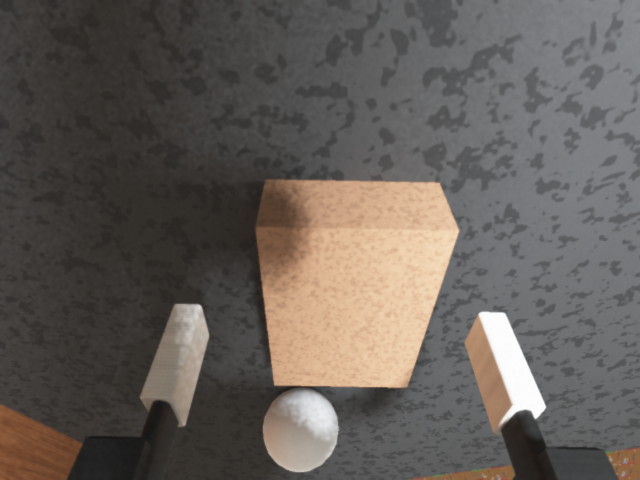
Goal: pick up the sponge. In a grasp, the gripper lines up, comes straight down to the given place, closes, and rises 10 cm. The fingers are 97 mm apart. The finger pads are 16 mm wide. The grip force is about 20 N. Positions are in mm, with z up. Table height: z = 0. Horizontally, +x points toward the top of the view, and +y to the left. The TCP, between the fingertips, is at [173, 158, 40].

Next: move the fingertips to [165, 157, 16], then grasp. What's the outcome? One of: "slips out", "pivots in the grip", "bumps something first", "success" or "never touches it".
success

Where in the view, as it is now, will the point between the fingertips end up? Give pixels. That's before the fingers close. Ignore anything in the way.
[337, 289]

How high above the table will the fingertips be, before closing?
16 mm

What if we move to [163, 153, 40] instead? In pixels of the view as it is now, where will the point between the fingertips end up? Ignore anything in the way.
[349, 341]

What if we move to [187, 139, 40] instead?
[394, 300]
